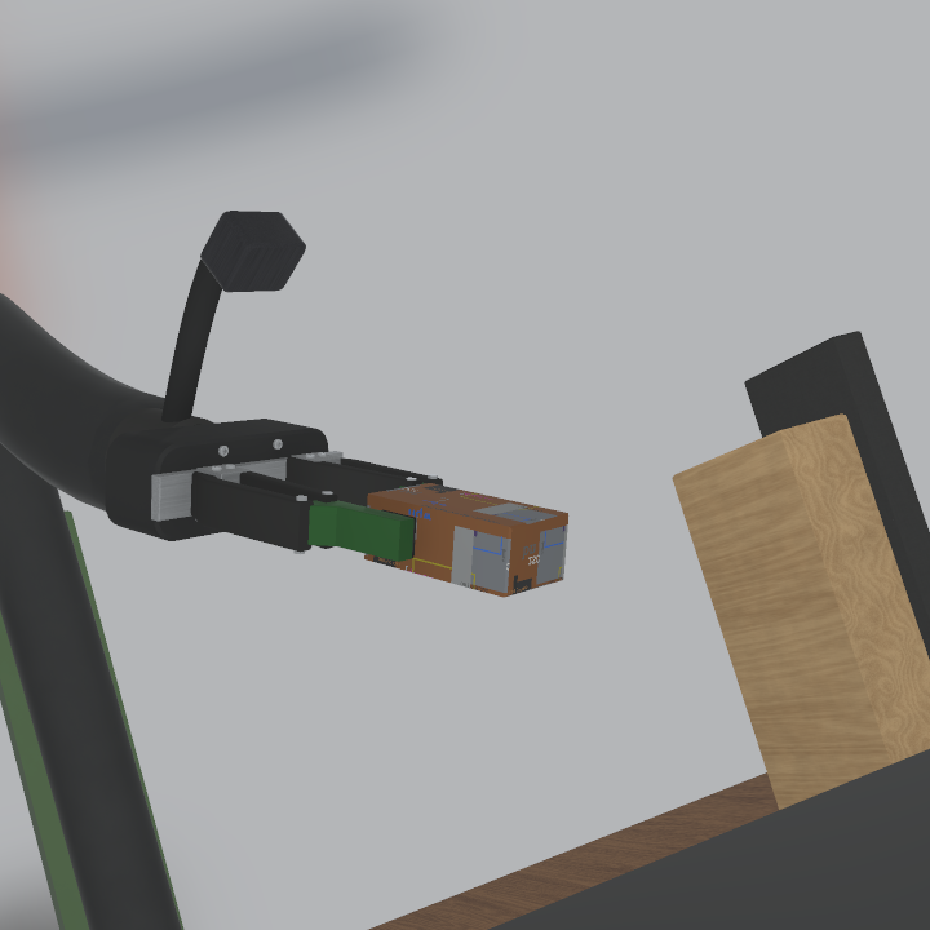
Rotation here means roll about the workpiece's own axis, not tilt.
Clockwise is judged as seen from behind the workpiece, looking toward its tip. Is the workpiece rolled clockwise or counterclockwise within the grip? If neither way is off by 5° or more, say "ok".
ok
